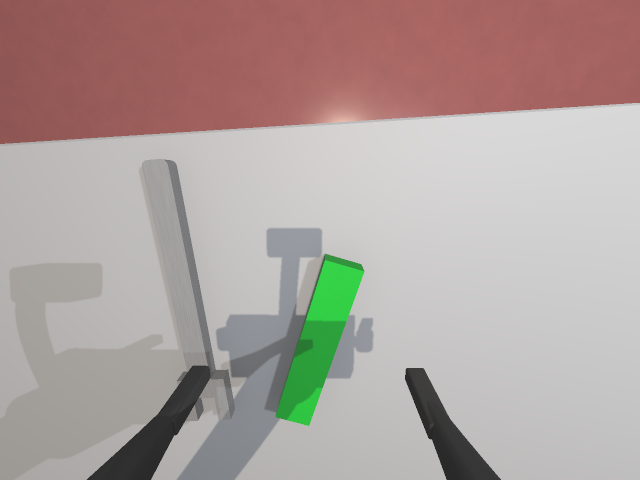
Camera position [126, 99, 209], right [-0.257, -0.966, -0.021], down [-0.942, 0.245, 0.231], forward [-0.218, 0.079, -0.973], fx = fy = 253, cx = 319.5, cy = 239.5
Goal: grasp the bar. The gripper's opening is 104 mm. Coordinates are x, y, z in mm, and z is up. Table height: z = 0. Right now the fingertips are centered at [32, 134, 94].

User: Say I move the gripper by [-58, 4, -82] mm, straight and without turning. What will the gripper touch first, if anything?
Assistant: Nothing

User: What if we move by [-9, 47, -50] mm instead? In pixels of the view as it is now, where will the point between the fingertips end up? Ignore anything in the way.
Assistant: [254, 345]

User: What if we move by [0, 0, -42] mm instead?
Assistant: [311, 328]
